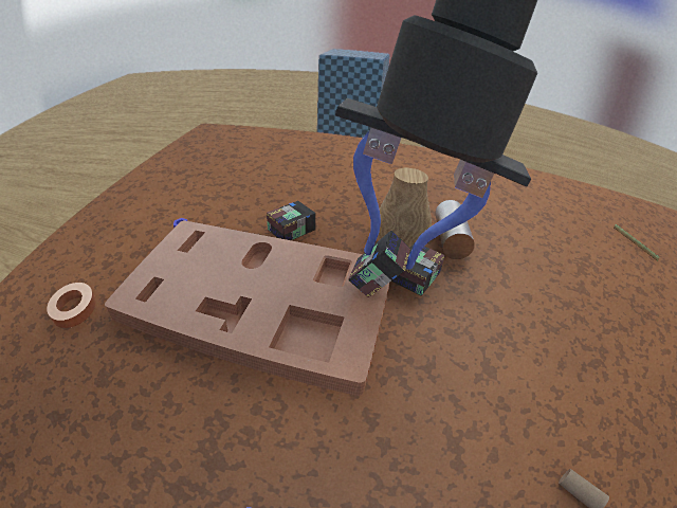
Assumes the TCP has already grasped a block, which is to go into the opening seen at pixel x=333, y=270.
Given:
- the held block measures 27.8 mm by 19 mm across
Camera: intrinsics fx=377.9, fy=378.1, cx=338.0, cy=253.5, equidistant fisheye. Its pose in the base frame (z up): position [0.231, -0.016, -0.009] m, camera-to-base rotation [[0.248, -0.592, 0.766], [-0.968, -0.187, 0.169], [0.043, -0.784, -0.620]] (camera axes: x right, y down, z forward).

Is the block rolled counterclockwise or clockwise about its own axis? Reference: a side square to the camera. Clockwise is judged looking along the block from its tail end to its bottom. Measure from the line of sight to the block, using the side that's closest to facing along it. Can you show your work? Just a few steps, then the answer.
Across its bottom, its midline runs from [353, 269] to [372, 285]
Square to the camera, that would run from [354, 267] to [370, 287]
So it's rolled about 18° counterclockwise
Answer: Counterclockwise

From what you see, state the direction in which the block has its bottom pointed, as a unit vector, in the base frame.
[-0.05, 0.59, -0.81]

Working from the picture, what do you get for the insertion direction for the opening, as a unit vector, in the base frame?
[0.00, 0.00, -1.00]

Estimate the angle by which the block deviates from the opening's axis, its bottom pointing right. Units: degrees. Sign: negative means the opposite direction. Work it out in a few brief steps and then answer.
Bottom at [362, 277]
30 mm back along its center line: [392, 253]
If it were straight, that would be at [366, 242]
The difference has a component of 27.2 px right
At about 1.54 px/mm, that's 27.2 / 1.54 = 17.7 mm
Its tail end leans asin(17.7 / 30) = 36° that way, so its bottom points left
Answer: -36

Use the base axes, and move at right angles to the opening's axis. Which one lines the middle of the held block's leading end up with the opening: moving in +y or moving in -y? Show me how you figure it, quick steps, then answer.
Move right ≈ -21.4 mm, along [0.18, -0.98, 0.00]
Move away from the camera ≈ 14.9 mm, along [0.98, 0.18, 0.00]
y: -21.4 × -0.98 + 14.9 × 0.18 = 23.7 mm
Answer: +y

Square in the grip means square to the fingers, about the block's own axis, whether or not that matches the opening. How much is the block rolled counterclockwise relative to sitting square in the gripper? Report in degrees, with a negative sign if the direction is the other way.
-3

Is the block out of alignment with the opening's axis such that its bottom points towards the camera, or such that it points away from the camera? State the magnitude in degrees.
Away, 4°

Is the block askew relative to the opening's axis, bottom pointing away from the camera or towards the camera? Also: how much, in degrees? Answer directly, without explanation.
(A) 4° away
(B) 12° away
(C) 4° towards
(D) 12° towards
A

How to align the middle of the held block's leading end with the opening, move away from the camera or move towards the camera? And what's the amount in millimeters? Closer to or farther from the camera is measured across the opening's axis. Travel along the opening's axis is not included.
Away, 14.9 mm

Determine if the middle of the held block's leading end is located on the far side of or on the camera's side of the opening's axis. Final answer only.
Camera's side

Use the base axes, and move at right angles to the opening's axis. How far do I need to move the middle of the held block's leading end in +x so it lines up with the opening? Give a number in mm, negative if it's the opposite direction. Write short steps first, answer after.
Move right ≈ -21.4 mm, along [0.18, -0.98, 0.00]
Move away from the camera ≈ 14.9 mm, along [0.98, 0.18, 0.00]
x: -21.4 × 0.18 + 14.9 × 0.98 = 10.8 mm
Answer: +10.8

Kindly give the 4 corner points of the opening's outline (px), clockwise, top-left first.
[325, 256], [350, 261], [341, 285], [314, 280]

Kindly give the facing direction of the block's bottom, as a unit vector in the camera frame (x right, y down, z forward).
[-0.62, 0.55, 0.56]

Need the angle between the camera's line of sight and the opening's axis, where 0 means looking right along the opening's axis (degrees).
49°

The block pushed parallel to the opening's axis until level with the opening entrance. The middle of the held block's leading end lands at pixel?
[361, 286]
